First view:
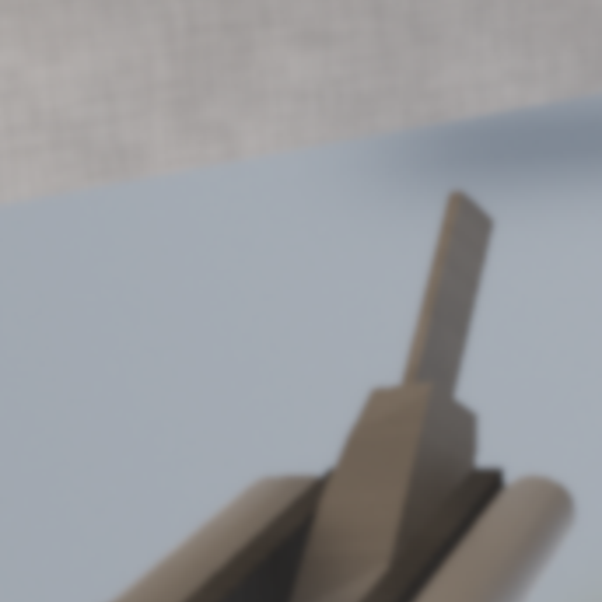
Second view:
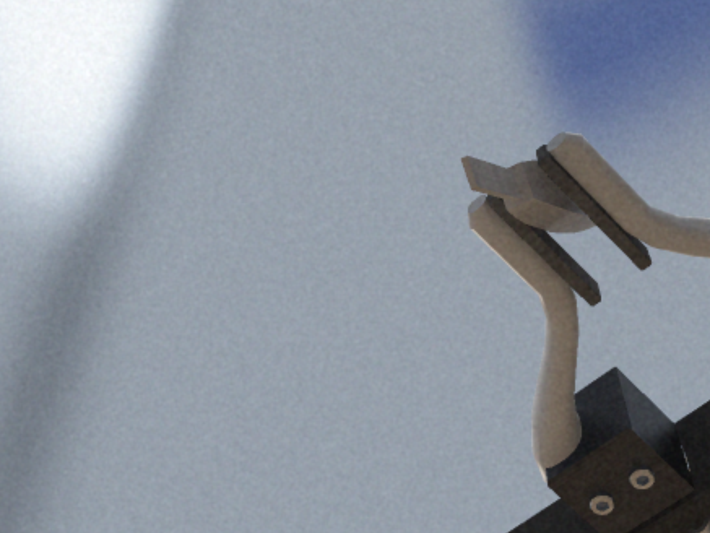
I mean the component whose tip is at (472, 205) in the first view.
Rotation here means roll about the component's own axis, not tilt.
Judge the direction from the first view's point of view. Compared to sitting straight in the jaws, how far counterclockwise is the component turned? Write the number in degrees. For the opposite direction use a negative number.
+14

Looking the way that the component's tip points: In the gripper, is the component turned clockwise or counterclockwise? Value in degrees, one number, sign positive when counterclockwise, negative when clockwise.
+14

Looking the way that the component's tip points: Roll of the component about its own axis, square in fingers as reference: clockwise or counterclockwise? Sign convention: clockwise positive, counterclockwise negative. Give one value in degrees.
-14

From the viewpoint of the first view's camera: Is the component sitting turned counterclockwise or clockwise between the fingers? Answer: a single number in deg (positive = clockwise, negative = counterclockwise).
-14
